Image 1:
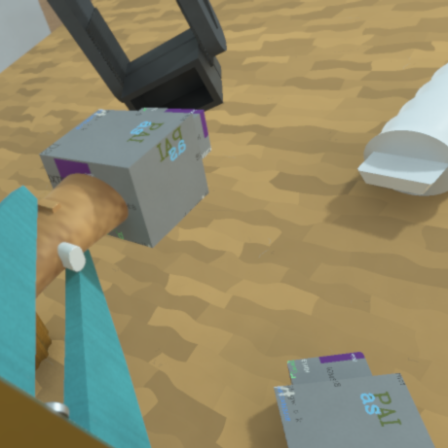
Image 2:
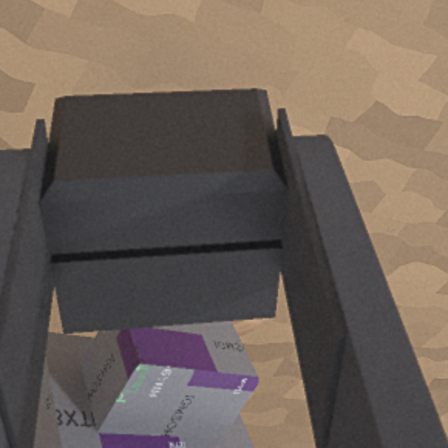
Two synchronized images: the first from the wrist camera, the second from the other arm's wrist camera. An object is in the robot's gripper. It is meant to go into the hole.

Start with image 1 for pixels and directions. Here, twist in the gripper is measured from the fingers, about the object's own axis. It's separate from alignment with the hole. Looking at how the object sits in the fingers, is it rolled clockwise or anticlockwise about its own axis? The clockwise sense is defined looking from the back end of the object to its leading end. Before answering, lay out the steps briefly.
Across its leading end, its midline runs from [173, 108] to [181, 145]
Square in the fingers, that would run from [171, 108] to [183, 145]
So it's rolled about 6° clockwise
=> Clockwise
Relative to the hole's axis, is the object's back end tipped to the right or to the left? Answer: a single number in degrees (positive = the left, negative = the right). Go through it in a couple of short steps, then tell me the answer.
Leading end at [177, 127]
50 mm back along its center line: [72, 216]
If it were straight, that would be at [172, 240]
The difference has a component of 102.7 px to the left
At about 3.77 px/mm, that's 102.7 / 3.77 = 27.2 mm
Its back end leans asin(27.2 / 50) = 33° that way, so its leading end points to the right
=> +33
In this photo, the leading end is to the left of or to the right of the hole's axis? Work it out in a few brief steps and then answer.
Leading end at [177, 127], hole at [171, 100]
Gap along the axis ≈ 18.0 mm
Pushed straight in, it lands at [178, 96]
Its miss has a component of 7.4 px to the right
Scale that way ≈ 3.01 px/mm
Offset = 7.4 / 3.01 = 2.5 mm
=> Right
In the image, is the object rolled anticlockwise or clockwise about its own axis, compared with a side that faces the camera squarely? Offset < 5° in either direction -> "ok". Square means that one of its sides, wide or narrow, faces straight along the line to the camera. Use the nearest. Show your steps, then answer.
Across its leading end, its midline runs from [173, 108] to [181, 145]
Square to the camera, that would run from [164, 111] to [190, 142]
So it's rolled about 36° clockwise
=> Clockwise
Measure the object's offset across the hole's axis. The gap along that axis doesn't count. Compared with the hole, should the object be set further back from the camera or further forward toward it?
Further back
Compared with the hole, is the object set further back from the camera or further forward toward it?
Further forward
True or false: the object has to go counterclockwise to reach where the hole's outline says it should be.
True.
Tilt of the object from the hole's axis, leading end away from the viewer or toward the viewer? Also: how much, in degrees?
1° toward
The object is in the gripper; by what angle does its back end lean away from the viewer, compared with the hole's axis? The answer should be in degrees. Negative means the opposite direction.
+1
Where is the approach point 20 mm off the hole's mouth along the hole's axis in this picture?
[169, 134]
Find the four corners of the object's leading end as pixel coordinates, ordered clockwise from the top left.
[145, 107], [203, 109], [211, 147], [154, 142]
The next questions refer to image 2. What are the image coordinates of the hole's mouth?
[169, 268]
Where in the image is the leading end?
[189, 339]
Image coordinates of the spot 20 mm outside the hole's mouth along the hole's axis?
[171, 347]
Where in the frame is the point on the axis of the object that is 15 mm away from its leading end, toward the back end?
[147, 406]
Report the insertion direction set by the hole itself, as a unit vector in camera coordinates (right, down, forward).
[0.04, -0.80, -0.60]
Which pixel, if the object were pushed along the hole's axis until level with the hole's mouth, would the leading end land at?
[188, 267]
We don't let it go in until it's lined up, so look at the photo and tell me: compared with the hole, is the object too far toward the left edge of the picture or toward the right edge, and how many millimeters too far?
Toward the right edge, 2.9 mm
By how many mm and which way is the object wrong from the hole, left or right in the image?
2.9 mm right
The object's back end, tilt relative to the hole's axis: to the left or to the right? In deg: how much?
28° left
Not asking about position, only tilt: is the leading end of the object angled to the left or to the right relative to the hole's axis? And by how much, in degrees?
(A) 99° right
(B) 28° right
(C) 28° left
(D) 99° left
B
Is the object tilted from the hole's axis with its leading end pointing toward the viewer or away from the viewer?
Away
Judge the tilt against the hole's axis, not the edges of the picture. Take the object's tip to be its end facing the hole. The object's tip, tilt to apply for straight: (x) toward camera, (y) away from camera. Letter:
x
